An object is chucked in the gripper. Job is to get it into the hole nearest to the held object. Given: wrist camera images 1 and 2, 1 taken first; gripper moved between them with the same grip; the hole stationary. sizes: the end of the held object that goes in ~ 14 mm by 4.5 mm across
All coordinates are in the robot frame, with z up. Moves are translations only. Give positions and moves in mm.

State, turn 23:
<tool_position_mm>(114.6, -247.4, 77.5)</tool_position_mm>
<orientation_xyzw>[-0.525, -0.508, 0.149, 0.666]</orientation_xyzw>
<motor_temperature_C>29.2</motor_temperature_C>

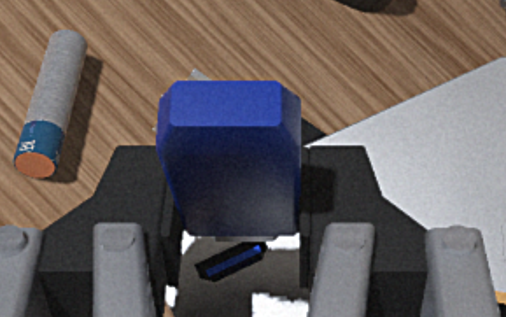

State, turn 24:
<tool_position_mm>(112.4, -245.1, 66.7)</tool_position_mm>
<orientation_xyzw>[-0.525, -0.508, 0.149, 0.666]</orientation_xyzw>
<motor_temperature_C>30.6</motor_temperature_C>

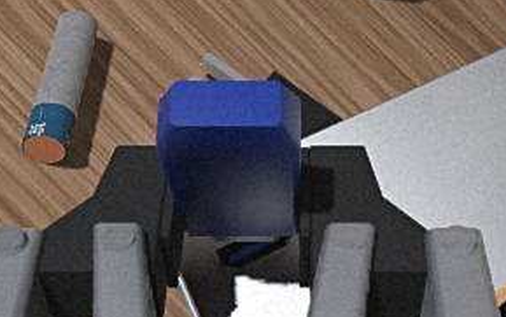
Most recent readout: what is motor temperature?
30.6 C
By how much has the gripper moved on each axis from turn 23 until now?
(-2.2, 2.3, -10.8)
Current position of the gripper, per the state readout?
(112.4, -245.1, 66.7)
